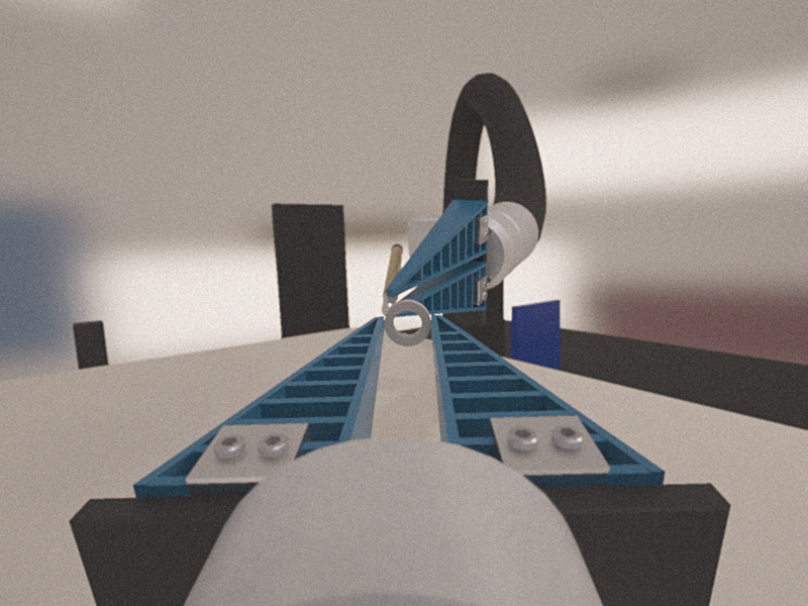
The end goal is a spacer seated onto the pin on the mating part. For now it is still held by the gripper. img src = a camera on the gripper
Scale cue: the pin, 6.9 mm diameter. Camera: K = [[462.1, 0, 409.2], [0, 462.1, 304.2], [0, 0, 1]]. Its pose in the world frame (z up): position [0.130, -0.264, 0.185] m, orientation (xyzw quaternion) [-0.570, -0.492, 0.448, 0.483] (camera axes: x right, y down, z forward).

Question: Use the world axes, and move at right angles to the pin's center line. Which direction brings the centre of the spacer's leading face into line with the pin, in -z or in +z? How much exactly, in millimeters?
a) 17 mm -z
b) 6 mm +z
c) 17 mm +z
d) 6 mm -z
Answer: d
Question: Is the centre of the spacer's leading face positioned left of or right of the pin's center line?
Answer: Right
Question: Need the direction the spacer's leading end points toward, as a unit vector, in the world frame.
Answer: [-0.98, 0.14, 0.12]
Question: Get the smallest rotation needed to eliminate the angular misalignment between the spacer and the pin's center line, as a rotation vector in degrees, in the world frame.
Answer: [1, 5, 1]
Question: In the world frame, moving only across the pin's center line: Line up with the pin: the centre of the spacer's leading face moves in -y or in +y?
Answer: -y
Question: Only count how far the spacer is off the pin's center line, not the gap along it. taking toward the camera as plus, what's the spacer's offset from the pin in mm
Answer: +8 mm
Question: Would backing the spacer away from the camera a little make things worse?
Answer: No
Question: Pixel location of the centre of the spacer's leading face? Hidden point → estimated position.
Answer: (407, 321)
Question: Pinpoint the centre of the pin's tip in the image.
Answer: (388, 311)
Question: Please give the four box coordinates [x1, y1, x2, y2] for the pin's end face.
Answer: [383, 306, 393, 315]
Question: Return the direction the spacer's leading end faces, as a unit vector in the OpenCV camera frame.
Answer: [0.02, -0.25, 0.97]
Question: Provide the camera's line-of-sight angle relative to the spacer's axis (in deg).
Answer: 17°
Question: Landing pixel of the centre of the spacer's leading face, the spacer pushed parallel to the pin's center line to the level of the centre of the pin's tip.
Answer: (408, 297)
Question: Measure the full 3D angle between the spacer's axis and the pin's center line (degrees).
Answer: 5°
